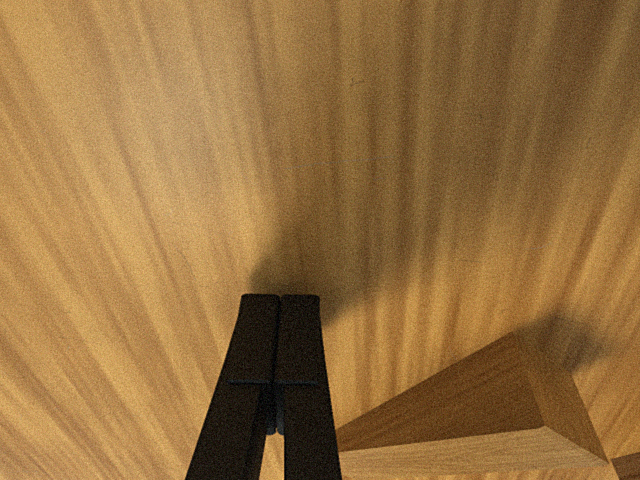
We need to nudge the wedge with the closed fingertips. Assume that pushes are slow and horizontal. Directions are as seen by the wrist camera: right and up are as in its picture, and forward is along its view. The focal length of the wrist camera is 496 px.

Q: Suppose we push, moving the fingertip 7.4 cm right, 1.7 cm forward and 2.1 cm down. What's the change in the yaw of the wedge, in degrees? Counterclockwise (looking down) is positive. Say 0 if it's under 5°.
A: -31

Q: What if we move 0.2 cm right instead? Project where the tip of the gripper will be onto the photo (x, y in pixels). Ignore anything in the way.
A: [290, 323]
